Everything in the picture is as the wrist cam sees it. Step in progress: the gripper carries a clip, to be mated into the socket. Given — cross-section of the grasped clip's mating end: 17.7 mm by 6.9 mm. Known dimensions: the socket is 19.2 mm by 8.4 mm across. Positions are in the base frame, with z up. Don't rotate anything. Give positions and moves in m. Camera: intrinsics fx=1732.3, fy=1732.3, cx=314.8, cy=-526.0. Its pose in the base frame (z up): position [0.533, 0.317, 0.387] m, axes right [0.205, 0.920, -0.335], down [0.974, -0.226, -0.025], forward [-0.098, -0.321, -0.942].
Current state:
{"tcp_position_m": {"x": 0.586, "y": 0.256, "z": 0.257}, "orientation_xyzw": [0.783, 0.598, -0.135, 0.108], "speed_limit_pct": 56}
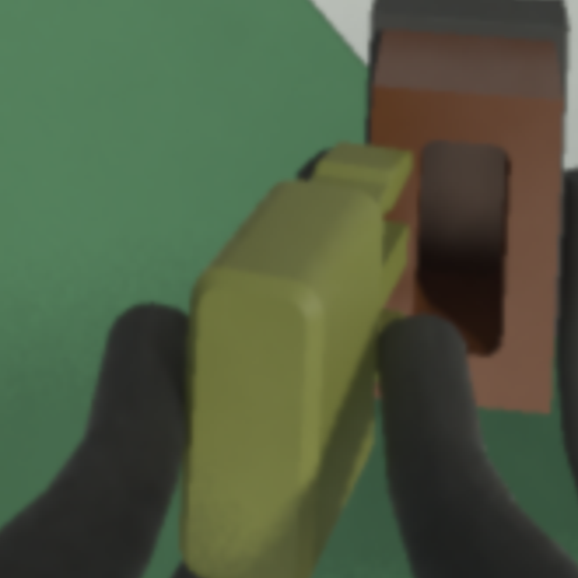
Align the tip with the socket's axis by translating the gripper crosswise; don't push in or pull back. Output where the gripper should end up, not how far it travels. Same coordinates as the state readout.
{"x": 0.590, "y": 0.263, "z": 0.255}
